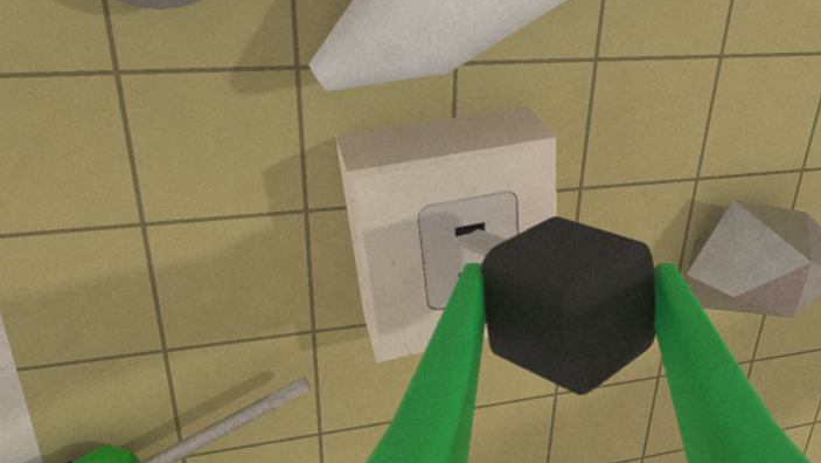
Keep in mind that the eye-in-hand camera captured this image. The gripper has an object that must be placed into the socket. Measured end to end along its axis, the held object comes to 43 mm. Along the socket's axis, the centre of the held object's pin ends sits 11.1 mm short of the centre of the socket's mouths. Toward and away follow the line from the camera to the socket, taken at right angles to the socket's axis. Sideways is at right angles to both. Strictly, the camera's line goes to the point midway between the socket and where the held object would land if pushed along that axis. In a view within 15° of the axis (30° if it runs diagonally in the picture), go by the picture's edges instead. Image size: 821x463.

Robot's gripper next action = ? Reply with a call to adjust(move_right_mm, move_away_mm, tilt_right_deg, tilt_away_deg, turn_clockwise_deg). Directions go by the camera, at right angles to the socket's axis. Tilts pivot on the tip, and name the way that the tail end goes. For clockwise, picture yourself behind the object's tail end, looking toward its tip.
adjust(1.3, 5.3, -28, -2, 0)
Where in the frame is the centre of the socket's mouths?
(471, 252)
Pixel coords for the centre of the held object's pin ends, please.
(470, 262)
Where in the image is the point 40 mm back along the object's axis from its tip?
(609, 317)
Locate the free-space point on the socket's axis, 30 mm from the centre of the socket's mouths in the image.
(509, 325)
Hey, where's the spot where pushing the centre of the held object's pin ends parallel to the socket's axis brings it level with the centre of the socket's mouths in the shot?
(458, 238)
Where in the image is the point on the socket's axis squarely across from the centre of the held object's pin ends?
(484, 277)
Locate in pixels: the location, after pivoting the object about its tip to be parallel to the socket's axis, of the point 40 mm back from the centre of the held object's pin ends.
(527, 375)
